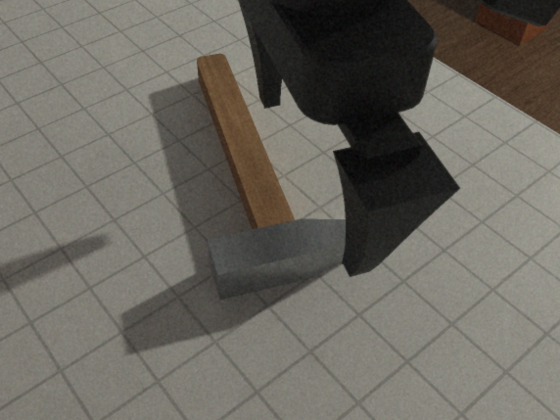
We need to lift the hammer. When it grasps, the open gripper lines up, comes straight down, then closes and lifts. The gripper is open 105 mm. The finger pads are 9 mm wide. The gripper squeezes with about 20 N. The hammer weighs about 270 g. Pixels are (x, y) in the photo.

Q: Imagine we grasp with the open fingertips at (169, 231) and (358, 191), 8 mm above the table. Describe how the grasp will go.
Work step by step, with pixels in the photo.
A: Way in: clear.
The fingers overlap it by 8 mm from their tips.
Width at the pads: 19 mm
Once gripped, the pads press on it head-on.
Weight: about 270 g
Center of mass: (274, 240), 22 mm horizontally from the middle of where it's gripped
The pads can hold that.
Answer: It's held firmly, and lifts cleanly.
